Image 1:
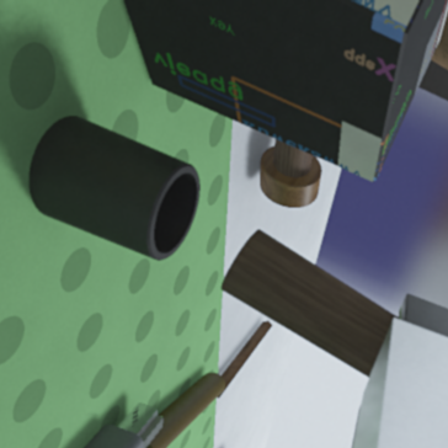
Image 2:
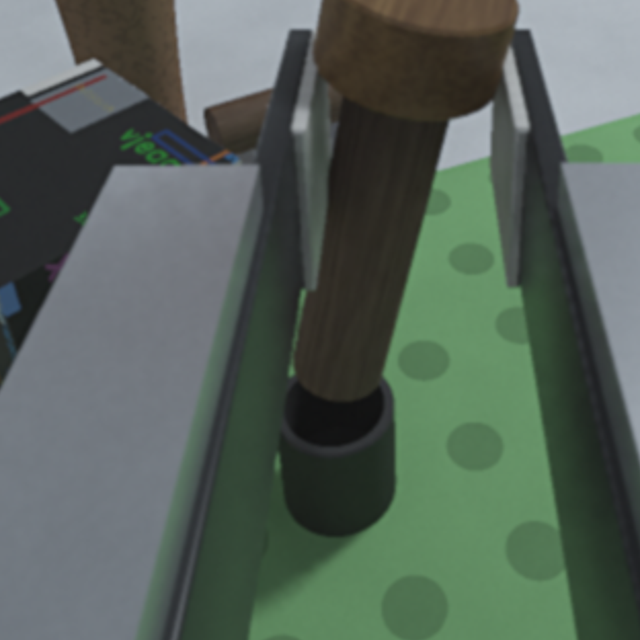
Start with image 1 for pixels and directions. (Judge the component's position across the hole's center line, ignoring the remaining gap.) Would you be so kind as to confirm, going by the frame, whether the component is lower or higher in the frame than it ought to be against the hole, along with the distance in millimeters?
Lower, 4 mm
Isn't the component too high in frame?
No
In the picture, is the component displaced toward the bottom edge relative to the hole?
Yes
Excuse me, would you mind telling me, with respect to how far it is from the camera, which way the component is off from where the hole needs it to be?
Too near the camera
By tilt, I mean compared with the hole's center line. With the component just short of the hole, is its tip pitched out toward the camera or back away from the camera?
Out toward the camera
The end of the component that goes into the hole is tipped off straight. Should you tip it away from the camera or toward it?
away
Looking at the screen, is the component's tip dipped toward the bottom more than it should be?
No
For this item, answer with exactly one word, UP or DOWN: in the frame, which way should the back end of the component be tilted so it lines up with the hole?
UP
